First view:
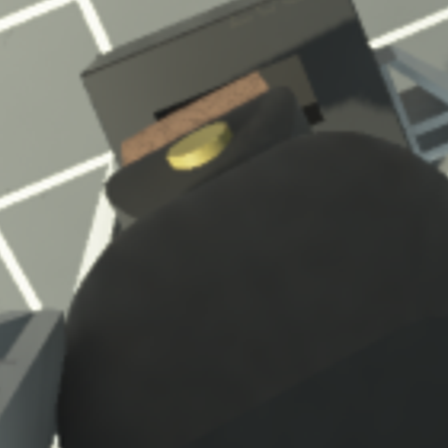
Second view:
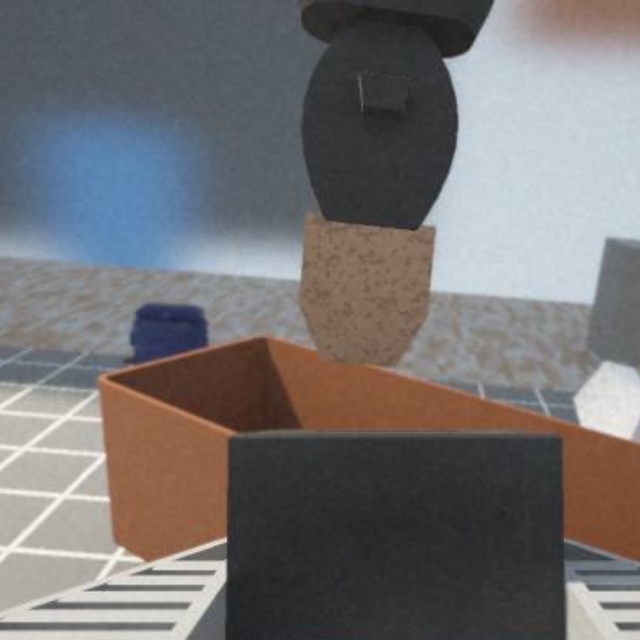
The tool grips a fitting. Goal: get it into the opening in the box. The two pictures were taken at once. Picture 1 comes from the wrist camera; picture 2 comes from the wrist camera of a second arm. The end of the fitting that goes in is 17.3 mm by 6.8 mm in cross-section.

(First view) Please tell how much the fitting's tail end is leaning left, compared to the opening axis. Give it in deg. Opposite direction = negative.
-7
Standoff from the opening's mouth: 9.3 mm
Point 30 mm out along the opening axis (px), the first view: x=237, y=165
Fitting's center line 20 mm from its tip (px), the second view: x=371, y=219
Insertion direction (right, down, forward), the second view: [0.00, 1.00, -0.05]
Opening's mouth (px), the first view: x=239, y=116

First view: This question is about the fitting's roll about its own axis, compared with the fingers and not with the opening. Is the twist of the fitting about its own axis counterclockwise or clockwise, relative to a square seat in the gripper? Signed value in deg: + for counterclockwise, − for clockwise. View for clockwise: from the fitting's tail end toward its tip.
27
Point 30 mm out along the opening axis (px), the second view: x=387, y=209
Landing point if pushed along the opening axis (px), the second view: x=358, y=430
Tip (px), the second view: x=358, y=363

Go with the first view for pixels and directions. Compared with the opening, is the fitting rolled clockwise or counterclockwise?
Counterclockwise

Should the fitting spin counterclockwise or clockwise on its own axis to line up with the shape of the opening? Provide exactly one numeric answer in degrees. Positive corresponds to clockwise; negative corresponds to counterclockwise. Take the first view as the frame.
5
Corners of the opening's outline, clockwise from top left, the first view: x=152, y=112, x=297, y=54, x=324, y=120, x=180, y=179
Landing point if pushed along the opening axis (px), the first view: x=200, y=106

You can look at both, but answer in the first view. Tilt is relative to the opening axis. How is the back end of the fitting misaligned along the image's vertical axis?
Tilted down

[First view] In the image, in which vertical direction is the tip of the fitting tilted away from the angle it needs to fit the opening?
Up
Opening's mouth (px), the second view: x=386, y=431
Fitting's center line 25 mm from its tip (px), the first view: x=218, y=174
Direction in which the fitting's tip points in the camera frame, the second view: [-0.09, 0.99, 0.05]
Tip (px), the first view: x=197, y=119

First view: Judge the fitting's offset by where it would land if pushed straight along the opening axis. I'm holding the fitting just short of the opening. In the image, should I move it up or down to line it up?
down

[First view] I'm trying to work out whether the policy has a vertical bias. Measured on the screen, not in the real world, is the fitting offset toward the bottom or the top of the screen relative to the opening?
Top

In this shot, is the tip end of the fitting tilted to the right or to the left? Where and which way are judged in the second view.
It's tilted to the left.

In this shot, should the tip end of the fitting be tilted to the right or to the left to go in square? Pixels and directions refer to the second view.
It should be tilted to the right.

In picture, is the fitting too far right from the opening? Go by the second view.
No

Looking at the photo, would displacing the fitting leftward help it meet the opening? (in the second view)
No

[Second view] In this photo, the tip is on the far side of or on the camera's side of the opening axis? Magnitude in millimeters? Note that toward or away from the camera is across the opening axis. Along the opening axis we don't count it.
3.2 mm to the far side

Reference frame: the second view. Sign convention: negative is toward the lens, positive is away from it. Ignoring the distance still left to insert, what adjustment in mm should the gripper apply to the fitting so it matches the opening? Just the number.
-3.2
